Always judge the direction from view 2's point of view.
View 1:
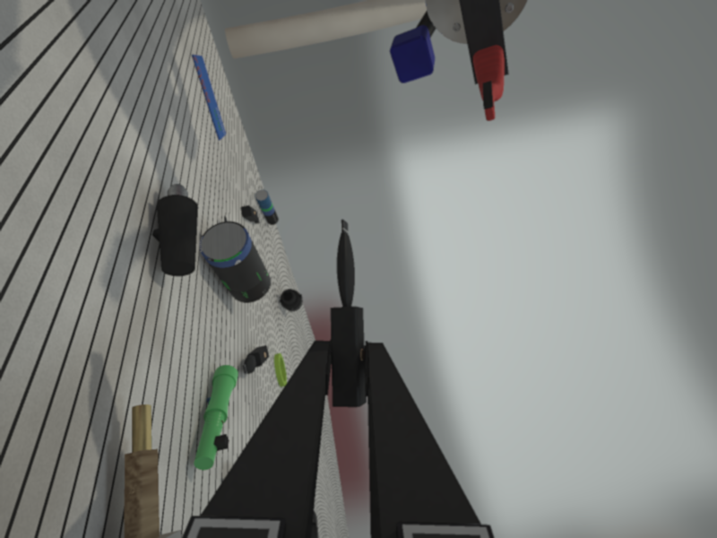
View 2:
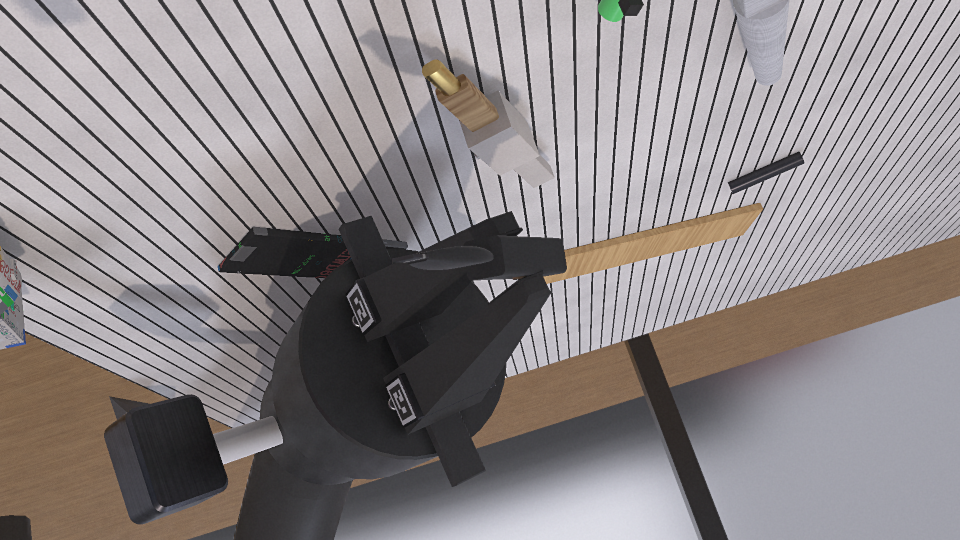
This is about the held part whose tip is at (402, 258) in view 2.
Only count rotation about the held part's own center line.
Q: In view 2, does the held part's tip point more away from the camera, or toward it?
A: toward
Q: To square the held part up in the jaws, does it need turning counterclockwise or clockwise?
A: counterclockwise
